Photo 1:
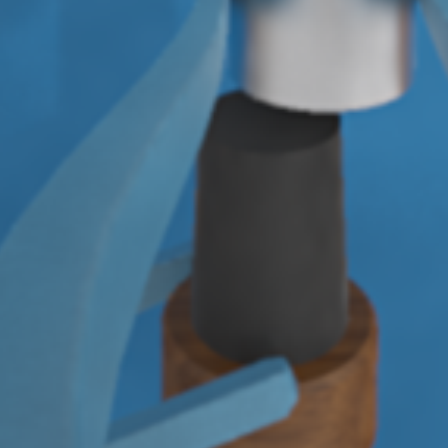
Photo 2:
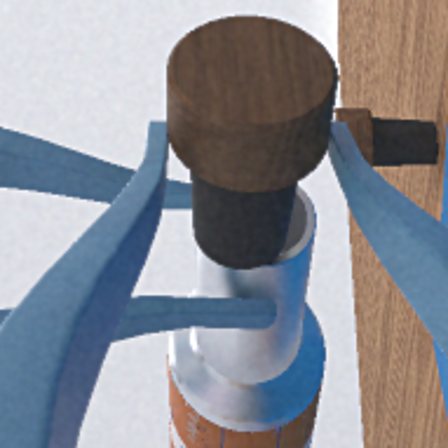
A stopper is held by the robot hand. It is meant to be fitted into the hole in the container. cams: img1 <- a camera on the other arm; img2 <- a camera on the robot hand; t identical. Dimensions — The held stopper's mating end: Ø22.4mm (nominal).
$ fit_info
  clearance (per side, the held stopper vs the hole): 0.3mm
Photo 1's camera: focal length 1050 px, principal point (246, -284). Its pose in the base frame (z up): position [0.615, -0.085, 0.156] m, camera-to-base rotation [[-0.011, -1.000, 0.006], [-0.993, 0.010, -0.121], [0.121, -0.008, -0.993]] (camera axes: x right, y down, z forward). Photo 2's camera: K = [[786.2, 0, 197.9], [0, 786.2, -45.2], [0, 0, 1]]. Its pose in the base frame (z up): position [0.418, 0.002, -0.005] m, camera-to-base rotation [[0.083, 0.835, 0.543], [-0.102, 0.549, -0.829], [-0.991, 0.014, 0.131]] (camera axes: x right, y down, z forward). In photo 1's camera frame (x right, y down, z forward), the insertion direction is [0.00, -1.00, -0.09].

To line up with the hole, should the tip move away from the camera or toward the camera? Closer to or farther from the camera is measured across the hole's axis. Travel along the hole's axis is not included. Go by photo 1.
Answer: away
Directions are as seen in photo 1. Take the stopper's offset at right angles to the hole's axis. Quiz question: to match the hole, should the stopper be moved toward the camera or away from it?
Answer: Away from it
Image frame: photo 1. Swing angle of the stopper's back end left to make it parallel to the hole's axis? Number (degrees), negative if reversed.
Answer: 0
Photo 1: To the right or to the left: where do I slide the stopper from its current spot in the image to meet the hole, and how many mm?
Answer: To the right, 7.3 mm
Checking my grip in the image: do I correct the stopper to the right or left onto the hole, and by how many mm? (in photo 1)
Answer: Right, 7.3 mm
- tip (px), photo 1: (269, 117)
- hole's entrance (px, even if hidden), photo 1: (321, 70)
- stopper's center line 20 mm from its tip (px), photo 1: (269, 250)
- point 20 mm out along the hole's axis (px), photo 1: (320, 201)
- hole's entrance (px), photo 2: (256, 214)
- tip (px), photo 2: (240, 228)
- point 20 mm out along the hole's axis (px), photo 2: (261, 152)
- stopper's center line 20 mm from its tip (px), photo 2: (244, 164)
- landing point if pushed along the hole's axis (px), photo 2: (239, 242)
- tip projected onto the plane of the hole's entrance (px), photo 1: (270, 83)
